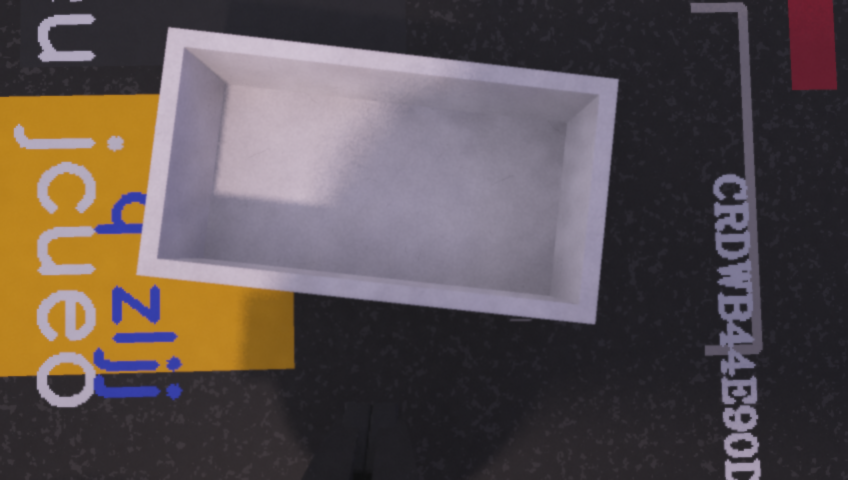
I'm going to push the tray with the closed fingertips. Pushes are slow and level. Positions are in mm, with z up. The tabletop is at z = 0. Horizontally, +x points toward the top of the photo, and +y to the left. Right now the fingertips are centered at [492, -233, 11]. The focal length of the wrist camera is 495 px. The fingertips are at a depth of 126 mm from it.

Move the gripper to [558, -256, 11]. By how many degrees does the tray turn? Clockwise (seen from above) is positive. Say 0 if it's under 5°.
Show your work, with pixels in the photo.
The push goes from [372, 412] to [465, 155].
In the photo, it goes mostly up.
The center of mass is at [385, 186].
The push's line passes right of the center of mass.
Pushing up, right of the center of mass, turns it counterclockwise.
Answer: -33
